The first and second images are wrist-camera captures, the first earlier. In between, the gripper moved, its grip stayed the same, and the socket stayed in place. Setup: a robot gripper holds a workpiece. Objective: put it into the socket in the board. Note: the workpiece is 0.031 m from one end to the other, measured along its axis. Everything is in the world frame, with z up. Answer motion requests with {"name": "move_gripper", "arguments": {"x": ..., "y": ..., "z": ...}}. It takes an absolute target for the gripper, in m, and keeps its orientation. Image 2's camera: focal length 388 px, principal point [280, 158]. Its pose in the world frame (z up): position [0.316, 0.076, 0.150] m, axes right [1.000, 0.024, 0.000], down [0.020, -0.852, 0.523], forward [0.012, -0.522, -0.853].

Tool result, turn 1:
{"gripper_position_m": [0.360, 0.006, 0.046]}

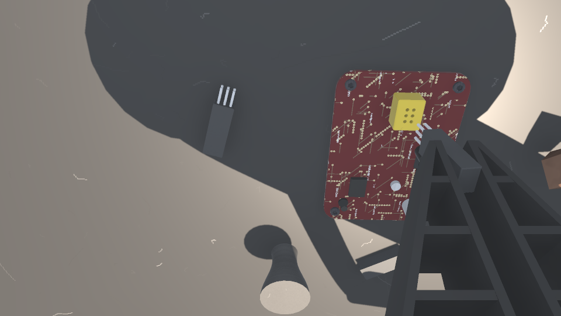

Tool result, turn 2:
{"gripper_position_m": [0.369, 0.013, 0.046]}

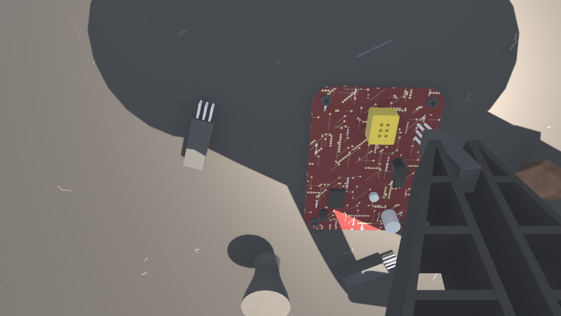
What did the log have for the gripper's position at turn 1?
[0.360, 0.006, 0.046]

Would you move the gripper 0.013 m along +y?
{"name": "move_gripper", "arguments": {"x": 0.369, "y": 0.026, "z": 0.046}}
